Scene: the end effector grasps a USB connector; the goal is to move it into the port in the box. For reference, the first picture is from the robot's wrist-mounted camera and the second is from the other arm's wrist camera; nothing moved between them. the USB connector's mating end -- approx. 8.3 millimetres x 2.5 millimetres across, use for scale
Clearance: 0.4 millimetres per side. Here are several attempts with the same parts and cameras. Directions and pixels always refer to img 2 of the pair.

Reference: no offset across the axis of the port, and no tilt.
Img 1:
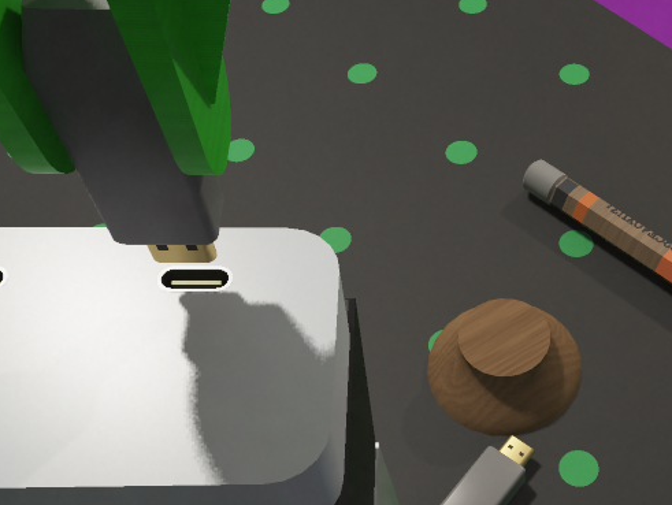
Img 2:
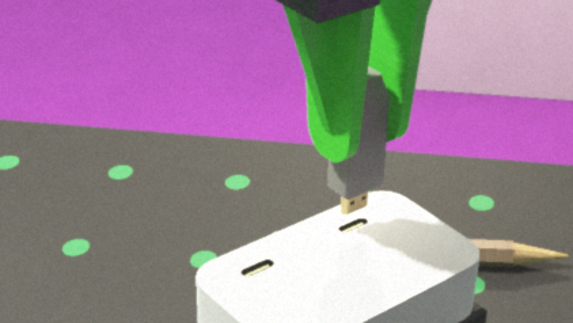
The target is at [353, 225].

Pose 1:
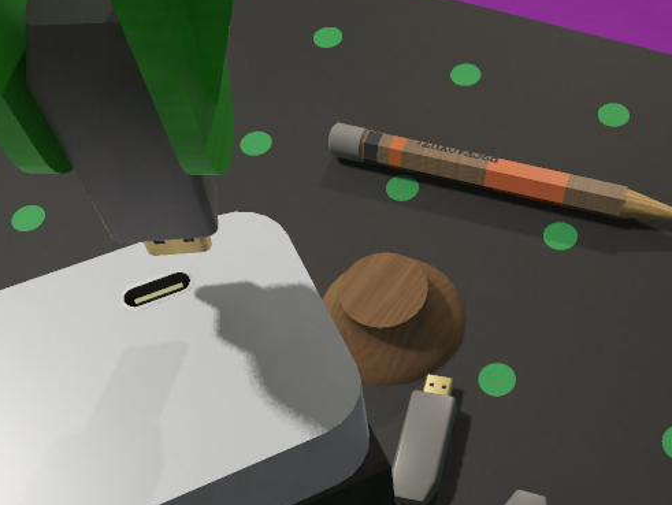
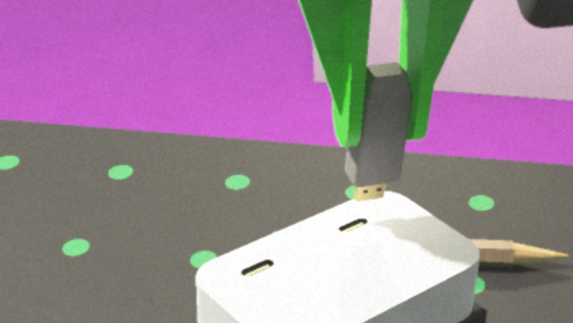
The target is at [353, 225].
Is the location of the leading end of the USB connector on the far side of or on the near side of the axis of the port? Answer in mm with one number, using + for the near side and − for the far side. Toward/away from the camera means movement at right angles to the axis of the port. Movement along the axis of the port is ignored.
-3.5
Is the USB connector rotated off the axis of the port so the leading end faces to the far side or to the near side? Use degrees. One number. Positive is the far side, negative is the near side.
3.9
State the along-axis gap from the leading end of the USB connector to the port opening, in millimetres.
6.2

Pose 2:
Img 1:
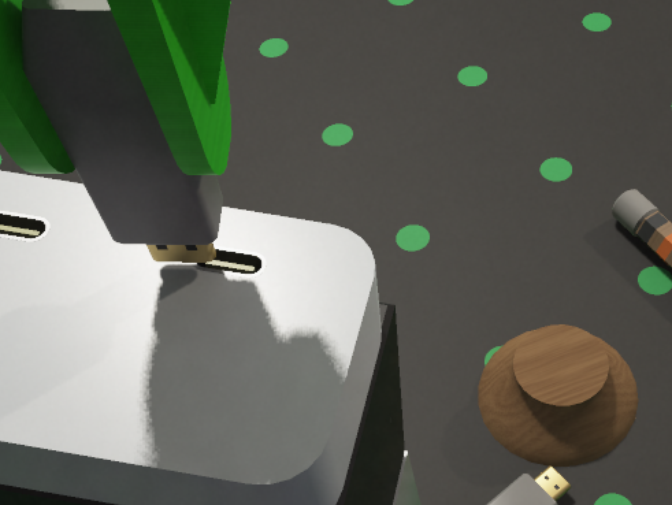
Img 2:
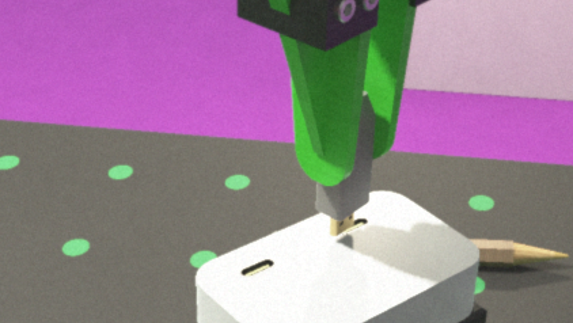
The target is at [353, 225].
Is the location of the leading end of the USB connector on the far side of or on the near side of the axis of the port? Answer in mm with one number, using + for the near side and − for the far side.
4.4
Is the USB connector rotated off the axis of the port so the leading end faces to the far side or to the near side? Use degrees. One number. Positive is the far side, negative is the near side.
0.0
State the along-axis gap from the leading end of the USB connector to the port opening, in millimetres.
1.6

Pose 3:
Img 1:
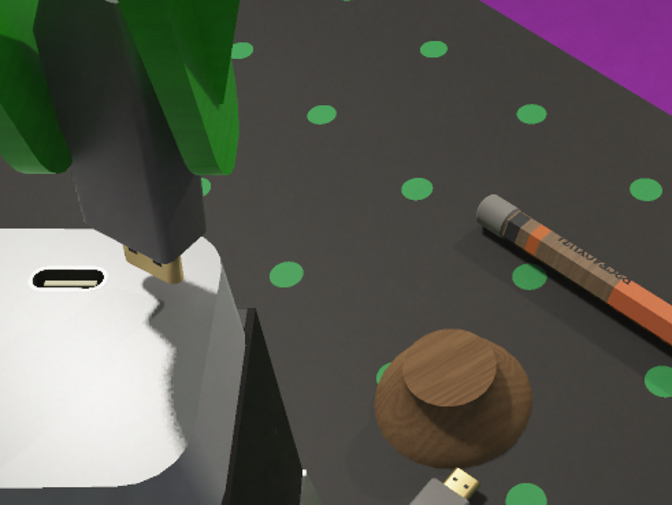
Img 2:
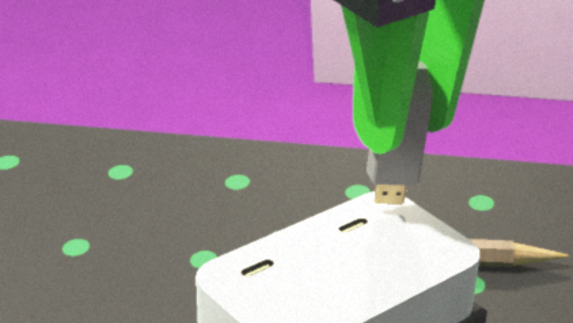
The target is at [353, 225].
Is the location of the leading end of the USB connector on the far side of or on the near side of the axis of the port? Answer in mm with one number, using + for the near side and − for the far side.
-7.9
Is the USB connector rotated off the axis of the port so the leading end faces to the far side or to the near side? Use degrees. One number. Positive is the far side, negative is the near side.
-7.7
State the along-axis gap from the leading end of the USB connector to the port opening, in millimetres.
2.3

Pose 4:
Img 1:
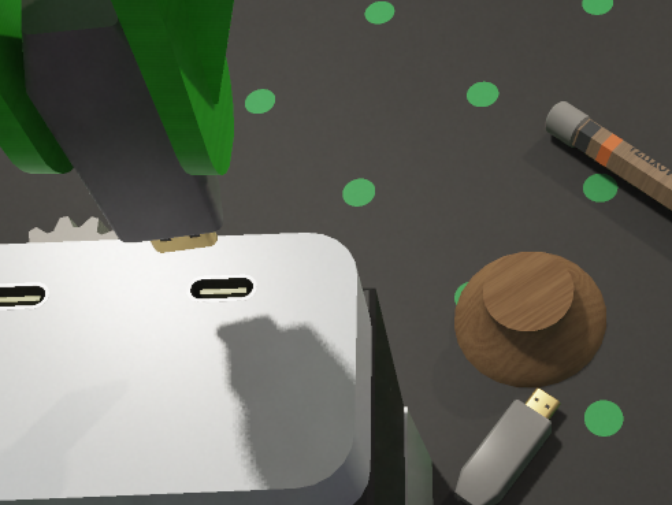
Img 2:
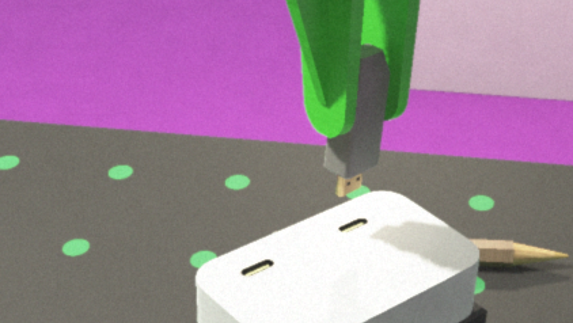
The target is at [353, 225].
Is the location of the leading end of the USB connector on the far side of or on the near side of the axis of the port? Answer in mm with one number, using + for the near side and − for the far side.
0.5
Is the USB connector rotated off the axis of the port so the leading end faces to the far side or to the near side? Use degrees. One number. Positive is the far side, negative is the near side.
-2.0
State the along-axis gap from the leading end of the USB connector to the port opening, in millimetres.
10.7
